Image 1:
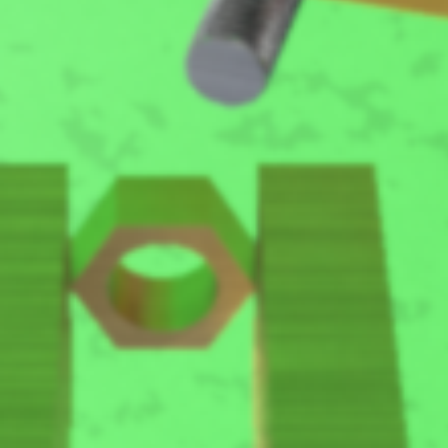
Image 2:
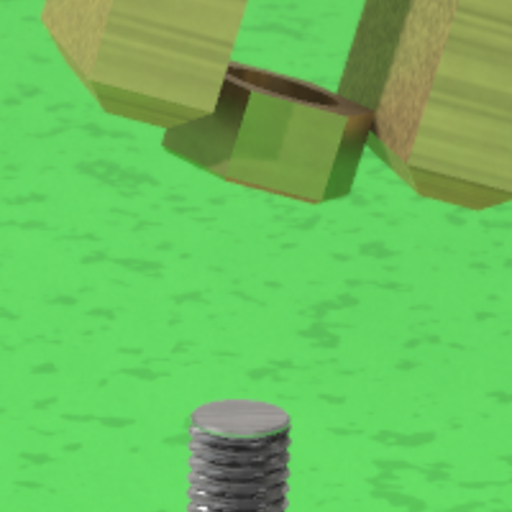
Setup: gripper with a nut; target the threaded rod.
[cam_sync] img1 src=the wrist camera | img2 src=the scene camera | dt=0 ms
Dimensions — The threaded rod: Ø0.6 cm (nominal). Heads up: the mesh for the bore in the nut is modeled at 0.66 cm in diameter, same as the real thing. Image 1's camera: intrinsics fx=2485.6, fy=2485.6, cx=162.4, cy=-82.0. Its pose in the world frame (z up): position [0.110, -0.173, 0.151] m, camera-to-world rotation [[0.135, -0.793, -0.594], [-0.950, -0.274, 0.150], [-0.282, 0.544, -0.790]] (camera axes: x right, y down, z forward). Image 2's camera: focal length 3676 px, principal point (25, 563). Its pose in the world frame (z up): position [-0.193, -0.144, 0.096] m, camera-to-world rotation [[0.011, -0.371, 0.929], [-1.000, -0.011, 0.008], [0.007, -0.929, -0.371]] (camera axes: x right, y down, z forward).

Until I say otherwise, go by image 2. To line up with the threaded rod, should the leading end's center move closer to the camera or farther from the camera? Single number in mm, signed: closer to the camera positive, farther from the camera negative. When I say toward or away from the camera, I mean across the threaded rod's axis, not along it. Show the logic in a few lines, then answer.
Image 2: leading end at (254, 174), threaded rod at (240, 415)
Image 1: leading end at (162, 234), threaded rod at (224, 74)
Let g be the gap along the axis, d the offset away from image 2's camera, and s the offset to the right in image 2
s ≈ 0.4 mm
In image 2 it looks 13.3 mm out along the axis: 0.94 g + 0.33 d = 13.3
In image 1 it looks 10.5 mm out along the axis: 0.65 g - 0.76 d - 0.09 s = 10.5
Solving: g = 14.6 mm, d = -1.4 mm
Answer: -1.4
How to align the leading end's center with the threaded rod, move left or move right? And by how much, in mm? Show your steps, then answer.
Leading end at (254, 174), threaded rod at (240, 415)
Gap along the axis ≈ 14.6 mm
Pushed straight on, it lands at (246, 423)
Its miss has a component of 6.2 px right
Scale that way ≈ 17.59 px/mm
Offset = 6.2 / 17.59 = 0.4 mm
Answer: left, 0.4 mm
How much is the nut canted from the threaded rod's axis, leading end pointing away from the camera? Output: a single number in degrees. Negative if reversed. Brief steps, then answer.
If it were straight, the nut would be seen about 74° from end-on
It's seen about 81° from end-on
Its tail end leans 81 - 74 = 7° farther from the camera, so its leading end points closer to the camera
Answer: -7
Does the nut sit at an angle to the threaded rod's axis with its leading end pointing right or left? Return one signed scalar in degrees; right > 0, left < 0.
-15
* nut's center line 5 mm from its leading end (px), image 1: (162, 288)
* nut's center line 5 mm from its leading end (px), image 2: (281, 88)
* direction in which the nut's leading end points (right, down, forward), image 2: [-0.28, 0.92, 0.27]
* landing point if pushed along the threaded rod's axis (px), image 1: (225, 91)
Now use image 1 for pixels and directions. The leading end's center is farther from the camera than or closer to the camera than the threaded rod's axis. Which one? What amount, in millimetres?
farther, 1.4 mm
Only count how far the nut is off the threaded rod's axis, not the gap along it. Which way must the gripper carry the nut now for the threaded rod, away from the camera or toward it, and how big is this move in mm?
Toward the camera, 1.4 mm.
